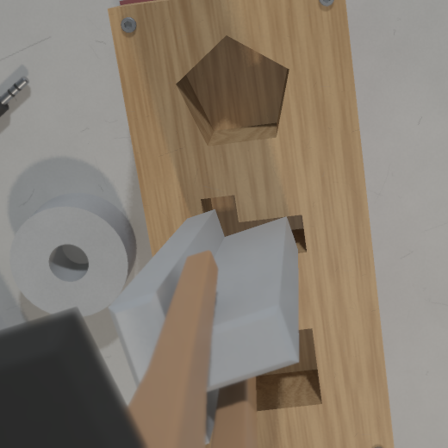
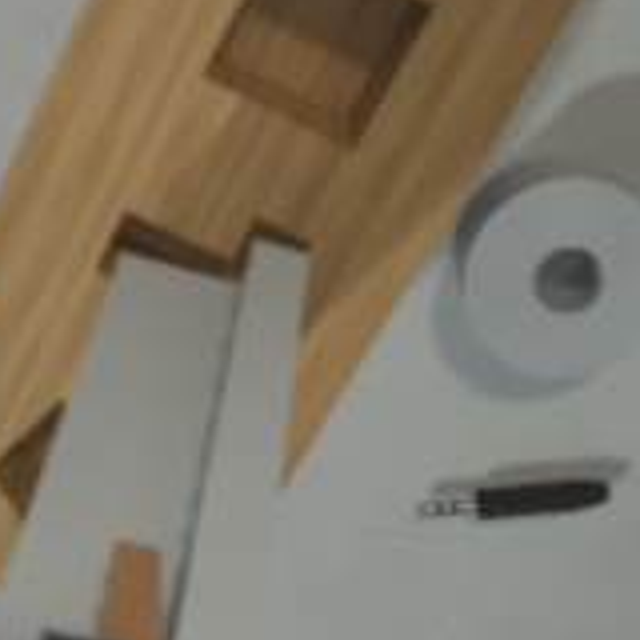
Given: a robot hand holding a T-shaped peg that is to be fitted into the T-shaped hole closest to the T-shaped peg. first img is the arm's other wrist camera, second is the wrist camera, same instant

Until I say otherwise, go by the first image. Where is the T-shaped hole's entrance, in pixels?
(256, 239)
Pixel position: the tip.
(247, 247)
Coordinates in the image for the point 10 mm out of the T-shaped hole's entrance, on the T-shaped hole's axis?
(255, 251)
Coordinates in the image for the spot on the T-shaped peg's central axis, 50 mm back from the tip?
(234, 289)
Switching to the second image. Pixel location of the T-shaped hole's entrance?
(190, 279)
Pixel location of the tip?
(201, 299)
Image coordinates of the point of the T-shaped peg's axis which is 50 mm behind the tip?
(152, 492)
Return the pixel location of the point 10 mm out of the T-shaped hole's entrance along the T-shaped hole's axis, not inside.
(186, 302)
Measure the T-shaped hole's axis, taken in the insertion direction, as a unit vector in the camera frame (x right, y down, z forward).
[0.05, -0.43, 0.90]
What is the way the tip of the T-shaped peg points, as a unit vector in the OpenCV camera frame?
[0.13, -0.56, 0.82]
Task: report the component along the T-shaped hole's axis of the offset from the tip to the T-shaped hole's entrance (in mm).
6 mm
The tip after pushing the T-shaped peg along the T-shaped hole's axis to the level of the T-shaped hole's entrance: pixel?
(203, 285)
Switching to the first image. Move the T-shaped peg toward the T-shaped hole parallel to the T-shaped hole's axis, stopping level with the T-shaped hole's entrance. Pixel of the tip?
(248, 240)
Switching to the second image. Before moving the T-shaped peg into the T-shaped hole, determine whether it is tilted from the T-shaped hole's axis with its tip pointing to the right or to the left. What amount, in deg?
Right, 3°
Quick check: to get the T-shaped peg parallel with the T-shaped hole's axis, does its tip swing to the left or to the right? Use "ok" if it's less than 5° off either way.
ok
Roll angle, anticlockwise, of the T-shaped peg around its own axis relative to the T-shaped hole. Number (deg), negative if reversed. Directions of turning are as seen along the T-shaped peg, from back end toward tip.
12
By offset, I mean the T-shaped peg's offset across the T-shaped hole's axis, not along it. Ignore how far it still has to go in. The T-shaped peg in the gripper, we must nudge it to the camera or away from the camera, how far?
To the camera, 1 mm.
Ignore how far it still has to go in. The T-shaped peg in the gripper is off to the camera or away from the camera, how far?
Away from the camera, 1 mm.
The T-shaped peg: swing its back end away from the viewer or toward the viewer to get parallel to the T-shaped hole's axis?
Toward
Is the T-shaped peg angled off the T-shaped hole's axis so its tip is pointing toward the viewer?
Yes
